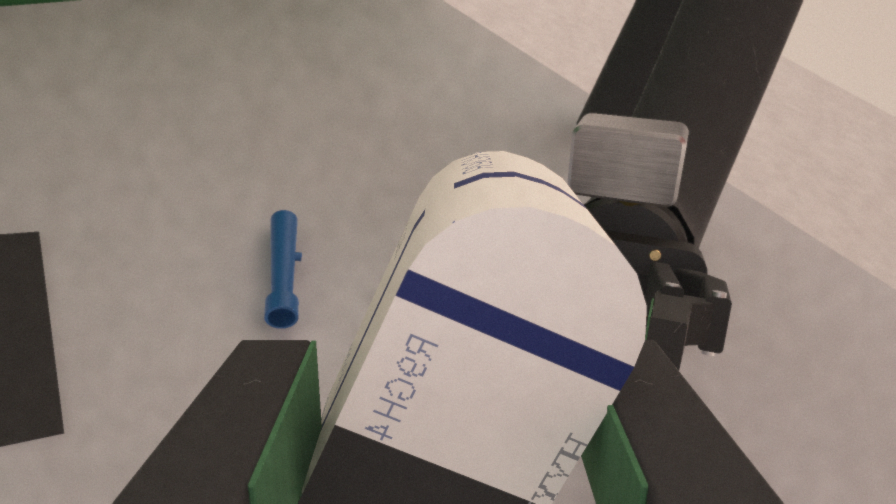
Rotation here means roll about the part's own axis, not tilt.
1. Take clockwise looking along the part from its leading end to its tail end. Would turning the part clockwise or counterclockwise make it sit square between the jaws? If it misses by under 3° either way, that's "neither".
clockwise
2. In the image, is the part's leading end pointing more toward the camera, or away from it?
away
